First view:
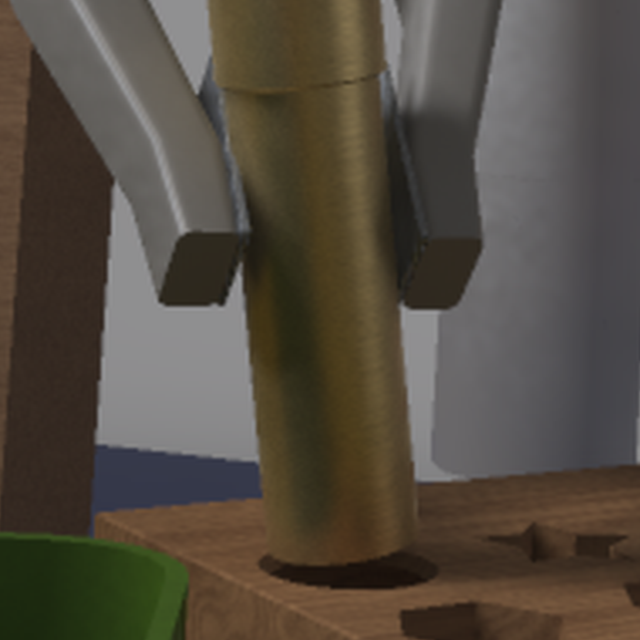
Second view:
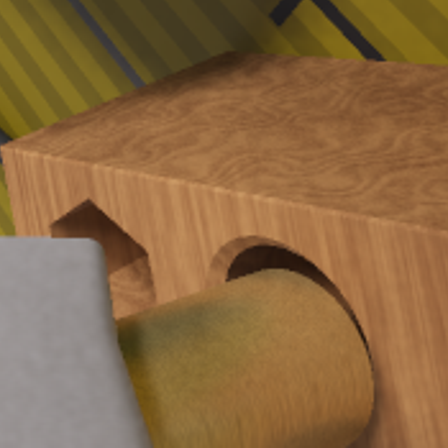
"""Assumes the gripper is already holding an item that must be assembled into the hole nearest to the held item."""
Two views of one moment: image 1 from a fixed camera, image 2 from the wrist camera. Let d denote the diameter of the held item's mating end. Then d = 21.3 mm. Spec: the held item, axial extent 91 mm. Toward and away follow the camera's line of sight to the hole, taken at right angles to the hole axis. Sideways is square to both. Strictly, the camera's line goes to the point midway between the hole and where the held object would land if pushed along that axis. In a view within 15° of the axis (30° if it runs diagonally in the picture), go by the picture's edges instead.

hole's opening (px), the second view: x=283, y=332
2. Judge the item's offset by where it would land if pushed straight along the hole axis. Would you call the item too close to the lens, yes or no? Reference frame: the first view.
No
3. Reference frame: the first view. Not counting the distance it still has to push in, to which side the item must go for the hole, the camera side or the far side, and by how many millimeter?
To the camera side, 3.6 mm.
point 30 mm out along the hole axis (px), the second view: x=124, y=440
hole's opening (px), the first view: x=349, y=566
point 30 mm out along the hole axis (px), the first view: x=364, y=352
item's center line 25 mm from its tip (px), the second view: x=161, y=415
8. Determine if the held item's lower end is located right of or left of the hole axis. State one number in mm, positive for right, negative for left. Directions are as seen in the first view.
-1.0
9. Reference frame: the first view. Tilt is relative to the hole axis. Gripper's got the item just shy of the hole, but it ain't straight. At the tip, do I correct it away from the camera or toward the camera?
Toward
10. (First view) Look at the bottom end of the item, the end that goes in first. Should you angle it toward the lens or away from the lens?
toward
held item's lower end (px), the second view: x=295, y=357
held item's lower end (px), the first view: x=343, y=539
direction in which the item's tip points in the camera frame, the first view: [0.07, 0.99, 0.11]
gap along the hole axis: 2.9 mm
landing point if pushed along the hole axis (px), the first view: x=342, y=560
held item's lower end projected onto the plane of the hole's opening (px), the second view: x=309, y=348
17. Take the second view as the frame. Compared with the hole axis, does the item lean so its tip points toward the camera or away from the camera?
away
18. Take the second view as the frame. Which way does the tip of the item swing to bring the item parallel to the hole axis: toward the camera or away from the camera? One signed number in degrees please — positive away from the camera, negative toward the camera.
-7
